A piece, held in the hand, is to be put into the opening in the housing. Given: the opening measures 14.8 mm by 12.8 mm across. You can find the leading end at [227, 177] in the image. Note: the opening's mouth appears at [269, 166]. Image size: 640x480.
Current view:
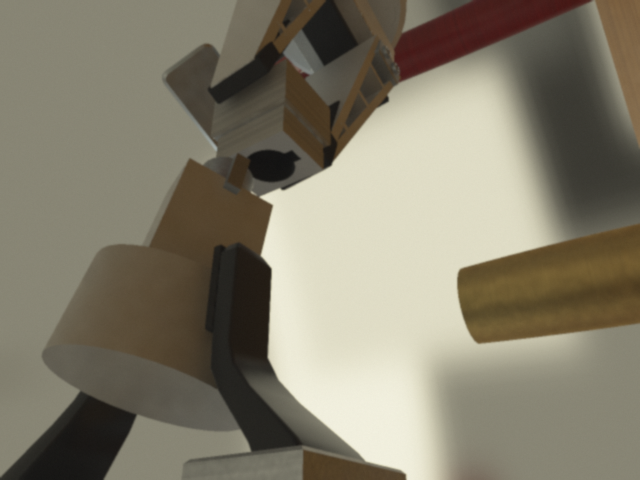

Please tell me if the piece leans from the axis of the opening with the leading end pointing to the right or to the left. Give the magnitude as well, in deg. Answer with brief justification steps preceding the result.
Leading end at [227, 177]
50 mm back along its center line: [157, 372]
If it were straight, that would be at [203, 398]
The difference has a component of 43.1 px to the left
At about 6.03 px/mm, that's 43.1 / 6.03 = 7.1 mm
Its rear end leans asin(7.1 / 50) = 8° that way, so its leading end points to the right
So: Right, 8°
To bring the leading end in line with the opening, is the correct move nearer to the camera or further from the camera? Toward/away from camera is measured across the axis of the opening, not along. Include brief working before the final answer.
Leading end at [227, 177], opening at [269, 166]
Gap along the axis ≈ 12.9 mm
Pushed straight in, it lands at [232, 135]
Its miss has a component of 27.3 px nearer to the camera
Scale that way ≈ 2.61 px/mm
Offset = 27.3 / 2.61 = 10.5 mm
So: Further
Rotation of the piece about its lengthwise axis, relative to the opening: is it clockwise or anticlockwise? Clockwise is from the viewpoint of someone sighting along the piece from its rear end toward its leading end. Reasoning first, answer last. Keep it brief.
Across its leading end, its midline runs from [204, 164] to [249, 189]
Matched to the opening, that would run from [210, 159] to [243, 194]
So it's rolled about 23° anticlockwise
So: Anticlockwise
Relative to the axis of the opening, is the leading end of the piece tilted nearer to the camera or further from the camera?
Further
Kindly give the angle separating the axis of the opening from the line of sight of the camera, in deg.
51°
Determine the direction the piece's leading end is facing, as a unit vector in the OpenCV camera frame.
[0.10, -0.71, 0.69]
